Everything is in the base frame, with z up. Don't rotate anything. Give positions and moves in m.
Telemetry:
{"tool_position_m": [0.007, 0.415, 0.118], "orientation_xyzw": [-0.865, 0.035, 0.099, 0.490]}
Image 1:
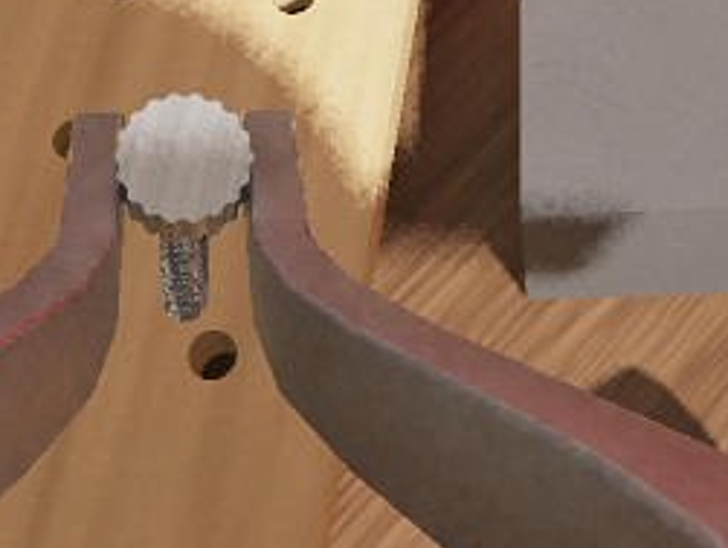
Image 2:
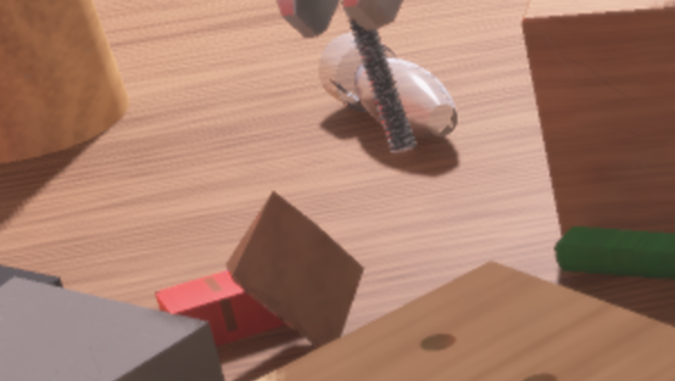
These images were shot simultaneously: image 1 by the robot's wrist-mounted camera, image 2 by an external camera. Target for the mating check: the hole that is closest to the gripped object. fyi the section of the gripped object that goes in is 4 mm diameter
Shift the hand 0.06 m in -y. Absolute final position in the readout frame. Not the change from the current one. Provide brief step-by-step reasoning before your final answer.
Now at [0.007, 0.415, 0.118]
Move by [0.000, -0.060, 0.000]
x: 0.007 + 0.000 = 0.007
y: 0.415 - 0.060 = 0.355
z: 0.118 + 0.000 = 0.118
Answer: [0.007, 0.355, 0.118]
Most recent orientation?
[-0.865, 0.035, 0.099, 0.490]
